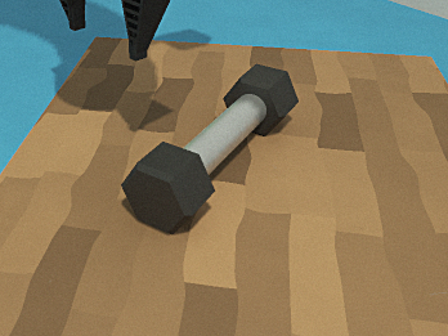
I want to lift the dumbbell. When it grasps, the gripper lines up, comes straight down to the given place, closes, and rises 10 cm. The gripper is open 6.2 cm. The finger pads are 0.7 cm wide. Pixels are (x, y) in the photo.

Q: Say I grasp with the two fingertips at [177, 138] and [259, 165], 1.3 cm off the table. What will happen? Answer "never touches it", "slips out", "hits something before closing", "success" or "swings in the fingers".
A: success
